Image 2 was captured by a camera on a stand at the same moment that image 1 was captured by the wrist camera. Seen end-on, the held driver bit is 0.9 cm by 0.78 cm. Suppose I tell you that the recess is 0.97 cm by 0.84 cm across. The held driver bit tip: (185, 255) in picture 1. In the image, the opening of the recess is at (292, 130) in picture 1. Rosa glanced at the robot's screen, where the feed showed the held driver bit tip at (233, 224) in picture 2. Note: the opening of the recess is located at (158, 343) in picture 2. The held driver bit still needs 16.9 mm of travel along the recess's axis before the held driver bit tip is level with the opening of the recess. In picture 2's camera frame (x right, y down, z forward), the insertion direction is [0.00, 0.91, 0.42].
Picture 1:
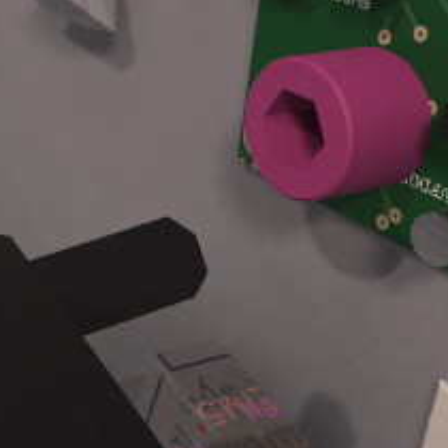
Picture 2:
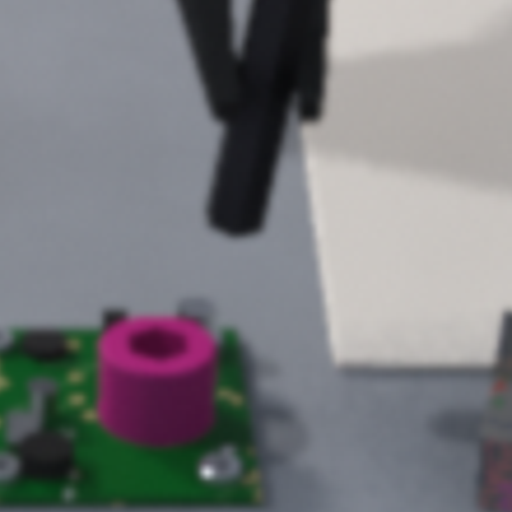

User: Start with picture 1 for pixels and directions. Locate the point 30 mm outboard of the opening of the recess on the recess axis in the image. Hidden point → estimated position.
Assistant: (64, 168)
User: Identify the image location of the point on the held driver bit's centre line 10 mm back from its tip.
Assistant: (103, 282)
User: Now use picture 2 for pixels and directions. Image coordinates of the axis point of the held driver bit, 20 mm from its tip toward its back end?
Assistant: (260, 102)
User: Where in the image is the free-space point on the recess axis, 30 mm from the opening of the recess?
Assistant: (164, 157)
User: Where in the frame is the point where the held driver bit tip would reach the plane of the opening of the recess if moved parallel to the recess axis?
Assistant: (229, 327)
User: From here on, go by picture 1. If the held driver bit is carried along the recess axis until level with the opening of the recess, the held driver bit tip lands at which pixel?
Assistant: (307, 228)
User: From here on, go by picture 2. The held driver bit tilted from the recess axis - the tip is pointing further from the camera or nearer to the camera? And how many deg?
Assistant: 2° further
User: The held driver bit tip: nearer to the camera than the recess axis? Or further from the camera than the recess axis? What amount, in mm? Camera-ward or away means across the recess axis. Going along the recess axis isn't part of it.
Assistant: 5 mm further
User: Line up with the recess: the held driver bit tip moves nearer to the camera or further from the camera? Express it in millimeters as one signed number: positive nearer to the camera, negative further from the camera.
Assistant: 5
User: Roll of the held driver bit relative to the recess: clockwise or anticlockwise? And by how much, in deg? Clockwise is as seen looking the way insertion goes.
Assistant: 1° anticlockwise
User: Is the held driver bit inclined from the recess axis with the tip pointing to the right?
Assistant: no
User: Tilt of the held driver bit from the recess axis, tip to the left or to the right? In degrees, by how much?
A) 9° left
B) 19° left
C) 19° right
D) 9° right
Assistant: A
